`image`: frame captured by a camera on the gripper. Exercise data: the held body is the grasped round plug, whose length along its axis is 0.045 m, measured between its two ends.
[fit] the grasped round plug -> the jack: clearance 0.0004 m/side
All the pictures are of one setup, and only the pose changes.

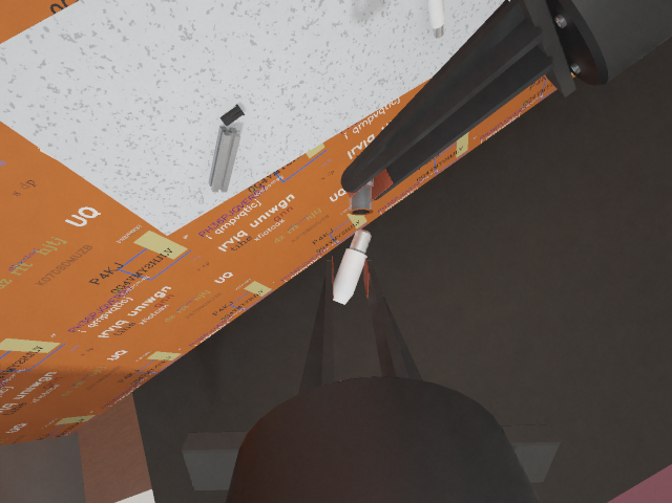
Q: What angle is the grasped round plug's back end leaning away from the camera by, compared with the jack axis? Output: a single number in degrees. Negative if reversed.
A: -2
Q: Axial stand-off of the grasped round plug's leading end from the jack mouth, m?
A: 0.0121 m

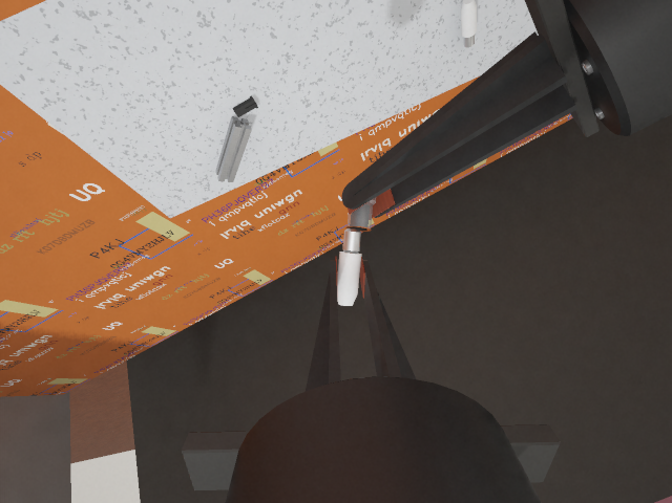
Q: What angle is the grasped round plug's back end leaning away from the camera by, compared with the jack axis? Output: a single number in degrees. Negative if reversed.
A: +10
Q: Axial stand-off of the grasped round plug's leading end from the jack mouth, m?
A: 0.0007 m

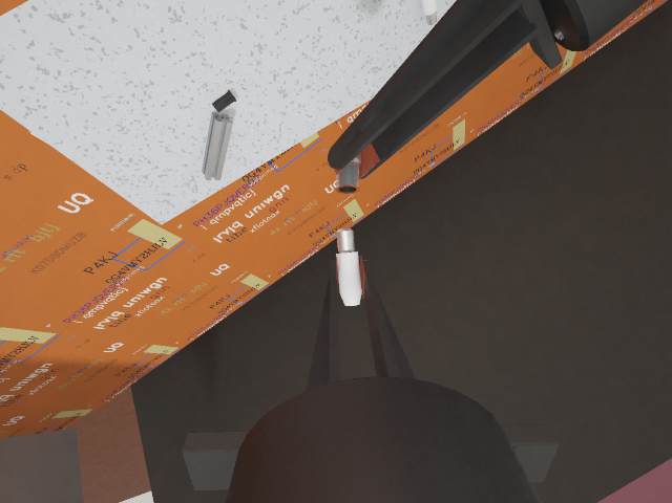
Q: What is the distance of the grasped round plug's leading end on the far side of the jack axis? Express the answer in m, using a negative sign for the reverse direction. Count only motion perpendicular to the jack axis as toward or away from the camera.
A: -0.0009
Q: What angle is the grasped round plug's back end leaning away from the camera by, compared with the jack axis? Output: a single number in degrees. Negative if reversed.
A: +10
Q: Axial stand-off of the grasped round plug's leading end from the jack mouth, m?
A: 0.0245 m

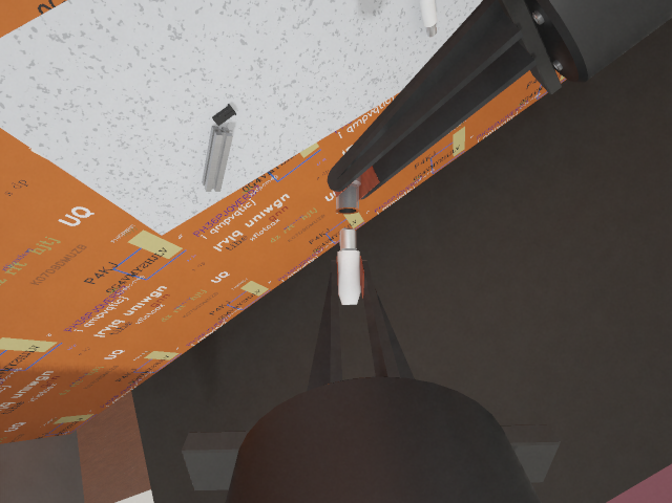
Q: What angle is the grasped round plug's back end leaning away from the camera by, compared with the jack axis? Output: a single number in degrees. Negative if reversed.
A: 0
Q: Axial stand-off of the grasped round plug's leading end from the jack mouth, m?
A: 0.0112 m
